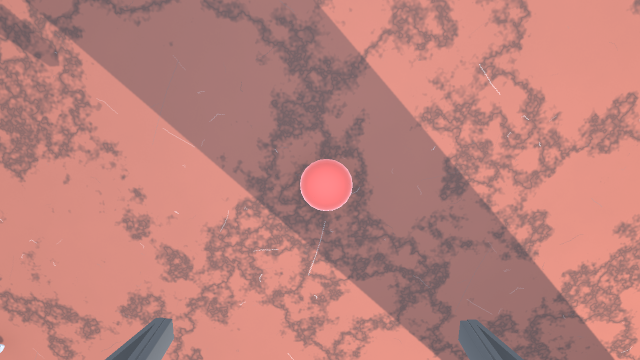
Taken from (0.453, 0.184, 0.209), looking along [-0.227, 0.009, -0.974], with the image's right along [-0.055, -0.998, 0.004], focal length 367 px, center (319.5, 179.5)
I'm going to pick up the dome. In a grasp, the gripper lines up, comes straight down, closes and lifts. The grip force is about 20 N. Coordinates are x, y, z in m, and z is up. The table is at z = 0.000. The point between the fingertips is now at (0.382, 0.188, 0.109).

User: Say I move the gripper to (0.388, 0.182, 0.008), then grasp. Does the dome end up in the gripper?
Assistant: No

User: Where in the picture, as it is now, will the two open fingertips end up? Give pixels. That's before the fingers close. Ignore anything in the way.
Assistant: (250, 208) and (403, 209)

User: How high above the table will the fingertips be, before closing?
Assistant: 0.008 m
